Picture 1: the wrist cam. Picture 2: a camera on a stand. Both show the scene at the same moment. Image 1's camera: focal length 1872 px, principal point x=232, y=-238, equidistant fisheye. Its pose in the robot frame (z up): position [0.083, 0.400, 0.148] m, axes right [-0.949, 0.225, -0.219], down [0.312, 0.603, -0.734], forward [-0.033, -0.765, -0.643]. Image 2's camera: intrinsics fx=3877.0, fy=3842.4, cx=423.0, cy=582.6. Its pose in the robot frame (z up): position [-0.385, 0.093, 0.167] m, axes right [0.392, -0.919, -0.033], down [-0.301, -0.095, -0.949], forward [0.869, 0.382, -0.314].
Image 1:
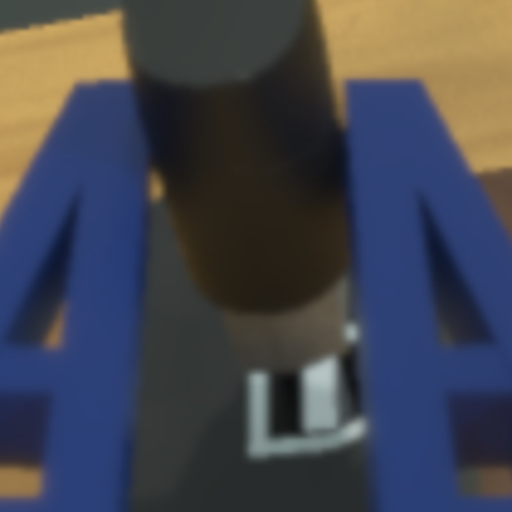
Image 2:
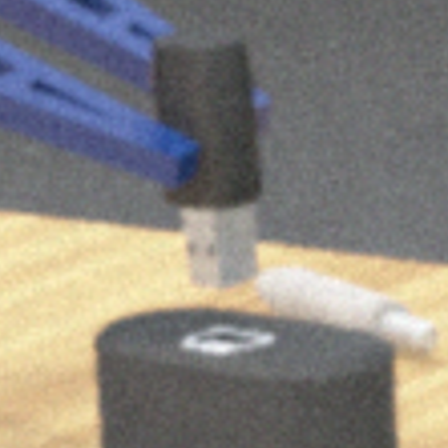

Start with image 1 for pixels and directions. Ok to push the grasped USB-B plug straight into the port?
No. Tilt the grasped USB-B plug's back end 4° to the left, pivoting on its leading end. Then guide it straight in.
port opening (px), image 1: x=318, y=384
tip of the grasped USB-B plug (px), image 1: x=294, y=322
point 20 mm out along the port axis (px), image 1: x=260, y=233
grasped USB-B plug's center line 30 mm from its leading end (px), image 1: x=225, y=45
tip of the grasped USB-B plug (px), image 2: x=221, y=281
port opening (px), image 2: x=224, y=341
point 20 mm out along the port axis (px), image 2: x=216, y=202
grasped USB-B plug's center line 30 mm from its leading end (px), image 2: x=201, y=72
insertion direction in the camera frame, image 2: [0.03, 0.95, 0.31]
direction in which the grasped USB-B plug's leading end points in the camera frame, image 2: [0.07, 0.93, 0.36]
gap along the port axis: 8.7 mm
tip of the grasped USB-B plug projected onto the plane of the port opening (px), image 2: x=224, y=341
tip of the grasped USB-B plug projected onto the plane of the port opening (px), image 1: x=317, y=383

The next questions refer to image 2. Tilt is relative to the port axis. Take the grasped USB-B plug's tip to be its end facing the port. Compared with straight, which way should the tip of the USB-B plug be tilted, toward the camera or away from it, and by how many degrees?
Toward the camera, 3°

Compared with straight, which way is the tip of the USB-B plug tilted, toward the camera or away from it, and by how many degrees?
Away from the camera, 3°
